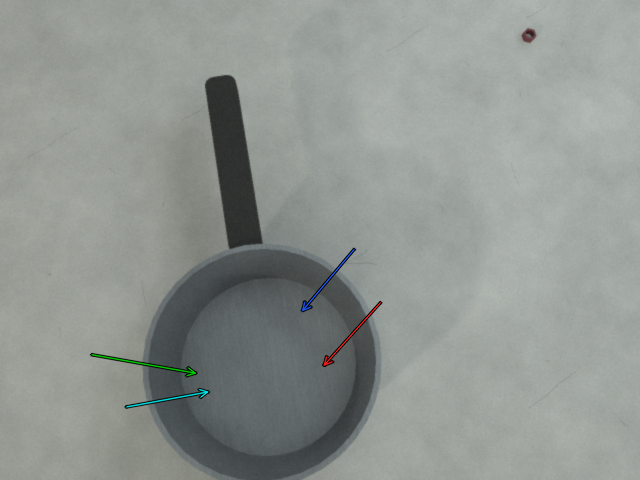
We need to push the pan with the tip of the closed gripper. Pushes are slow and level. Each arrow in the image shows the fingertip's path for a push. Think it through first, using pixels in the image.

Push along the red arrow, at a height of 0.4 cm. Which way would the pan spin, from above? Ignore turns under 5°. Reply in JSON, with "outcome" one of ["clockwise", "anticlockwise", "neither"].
Center of mass: [264, 350]
Path: [380, 302] to [324, 365]
Looking along the push, its line passes 3.6 cm left of the center of mass.
Pushing on the left turns it clockwise.
Answer: {"outcome": "clockwise"}
